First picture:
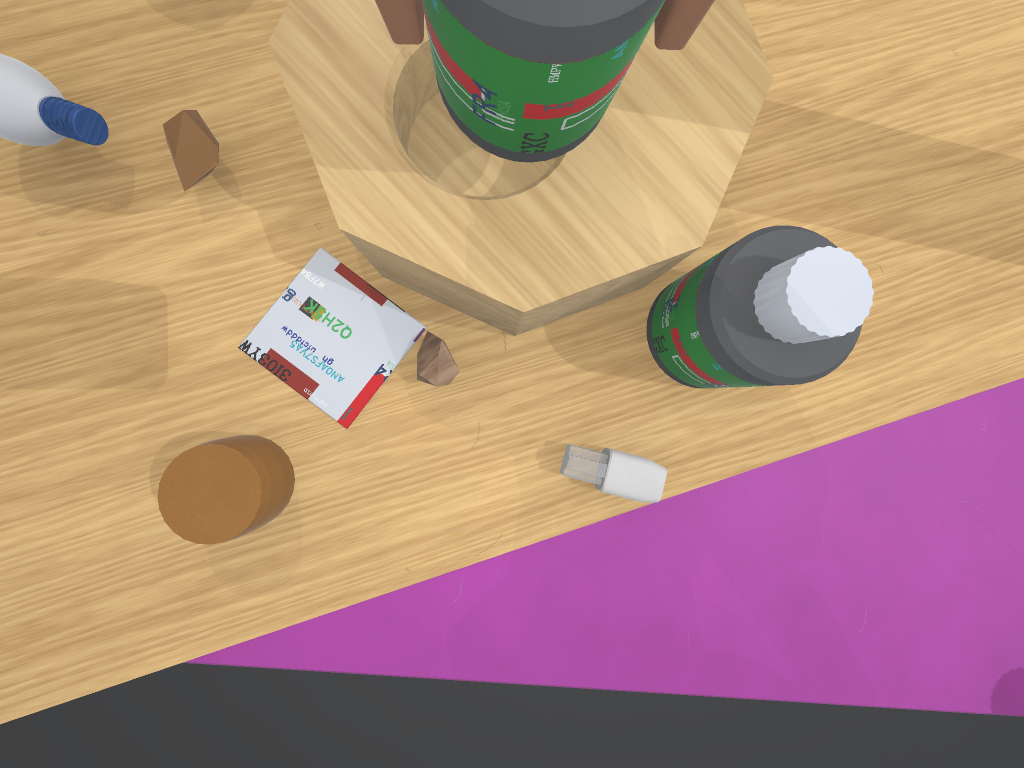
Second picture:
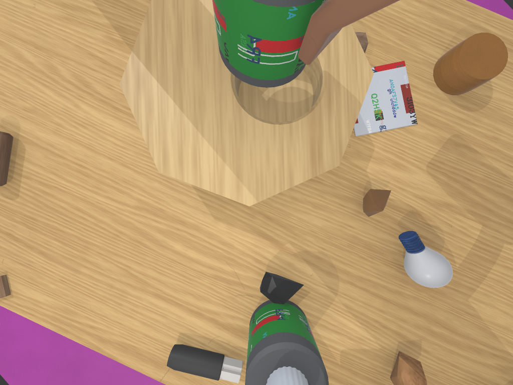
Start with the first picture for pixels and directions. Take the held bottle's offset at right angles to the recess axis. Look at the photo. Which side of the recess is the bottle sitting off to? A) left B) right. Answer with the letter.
B

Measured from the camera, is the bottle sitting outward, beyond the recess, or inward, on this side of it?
Outward

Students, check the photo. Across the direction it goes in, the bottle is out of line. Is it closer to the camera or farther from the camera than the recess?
Farther

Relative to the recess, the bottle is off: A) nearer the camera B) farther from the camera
B

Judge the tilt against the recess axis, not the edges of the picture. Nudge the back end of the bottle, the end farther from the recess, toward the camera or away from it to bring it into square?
Away from it

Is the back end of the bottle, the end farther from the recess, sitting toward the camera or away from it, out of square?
Toward the camera

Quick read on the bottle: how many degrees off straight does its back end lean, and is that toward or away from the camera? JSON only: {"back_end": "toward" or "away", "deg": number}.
{"back_end": "toward", "deg": 9}
